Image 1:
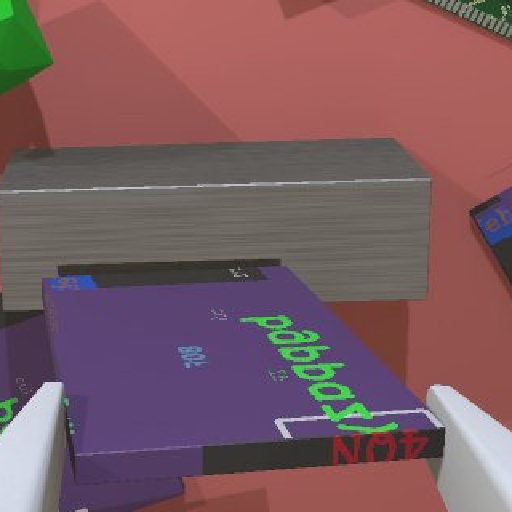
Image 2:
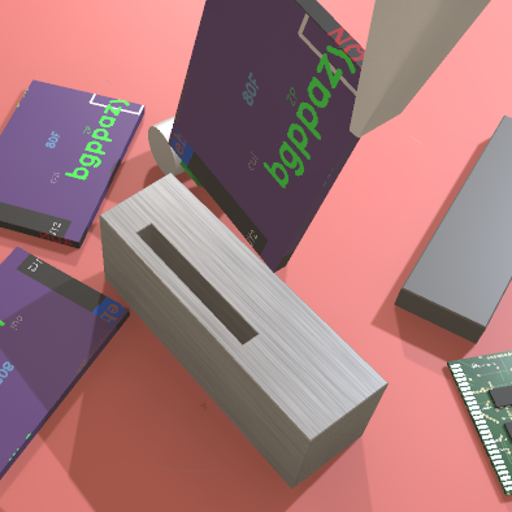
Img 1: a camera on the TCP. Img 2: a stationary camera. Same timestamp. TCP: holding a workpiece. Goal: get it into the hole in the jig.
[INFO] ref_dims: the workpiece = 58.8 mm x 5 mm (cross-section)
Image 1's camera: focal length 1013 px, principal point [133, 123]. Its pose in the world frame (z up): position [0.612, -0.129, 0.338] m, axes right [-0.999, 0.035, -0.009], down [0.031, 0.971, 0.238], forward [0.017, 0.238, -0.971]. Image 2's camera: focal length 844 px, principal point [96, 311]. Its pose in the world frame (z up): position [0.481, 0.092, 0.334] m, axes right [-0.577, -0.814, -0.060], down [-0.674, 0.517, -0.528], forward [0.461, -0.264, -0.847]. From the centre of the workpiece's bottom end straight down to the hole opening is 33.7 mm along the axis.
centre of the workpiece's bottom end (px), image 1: [165, 281]
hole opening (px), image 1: [169, 274]
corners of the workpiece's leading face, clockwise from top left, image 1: [41, 277], [286, 265], [285, 285], [41, 298]
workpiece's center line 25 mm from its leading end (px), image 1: [186, 318]
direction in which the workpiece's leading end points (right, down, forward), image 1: [-0.15, -0.16, 0.98]
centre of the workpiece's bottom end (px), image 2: [224, 203]
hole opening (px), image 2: [194, 281]
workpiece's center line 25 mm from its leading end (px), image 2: [243, 156]
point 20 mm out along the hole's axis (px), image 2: [197, 248]
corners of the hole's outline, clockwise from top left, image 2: [136, 232], [151, 223], [258, 333], [242, 344]
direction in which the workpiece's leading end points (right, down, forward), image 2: [-0.09, 0.45, 0.89]
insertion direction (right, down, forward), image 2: [0.06, 0.53, 0.85]
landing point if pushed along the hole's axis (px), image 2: [218, 262]
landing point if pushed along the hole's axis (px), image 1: [163, 232]
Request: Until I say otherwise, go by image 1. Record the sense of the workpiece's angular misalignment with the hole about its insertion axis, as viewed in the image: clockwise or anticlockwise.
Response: clockwise
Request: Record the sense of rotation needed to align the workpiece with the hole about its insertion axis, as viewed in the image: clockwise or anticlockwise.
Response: anticlockwise
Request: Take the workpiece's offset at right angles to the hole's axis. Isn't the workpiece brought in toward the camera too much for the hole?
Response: Yes
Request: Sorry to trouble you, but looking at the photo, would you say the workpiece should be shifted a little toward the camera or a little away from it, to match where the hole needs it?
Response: away
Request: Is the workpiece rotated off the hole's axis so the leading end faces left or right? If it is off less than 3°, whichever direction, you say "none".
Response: left
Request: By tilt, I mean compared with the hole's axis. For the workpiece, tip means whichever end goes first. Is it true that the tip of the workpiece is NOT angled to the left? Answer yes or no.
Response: no
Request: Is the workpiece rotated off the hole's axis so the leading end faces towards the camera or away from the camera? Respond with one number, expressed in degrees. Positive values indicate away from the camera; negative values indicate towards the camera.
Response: +3.9
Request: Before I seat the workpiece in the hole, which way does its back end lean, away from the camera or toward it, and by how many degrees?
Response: Toward the camera, by 3.9 degrees.
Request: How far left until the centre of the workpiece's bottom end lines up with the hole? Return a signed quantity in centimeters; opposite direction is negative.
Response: -0.1
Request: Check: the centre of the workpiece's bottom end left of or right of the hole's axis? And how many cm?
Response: 0.1 cm left
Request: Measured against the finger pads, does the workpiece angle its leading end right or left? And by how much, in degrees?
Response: 8.9° left
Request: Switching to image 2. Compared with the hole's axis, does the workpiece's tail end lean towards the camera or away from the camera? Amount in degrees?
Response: 3.8° towards
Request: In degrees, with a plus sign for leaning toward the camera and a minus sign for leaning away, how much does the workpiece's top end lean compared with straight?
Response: +3.8°
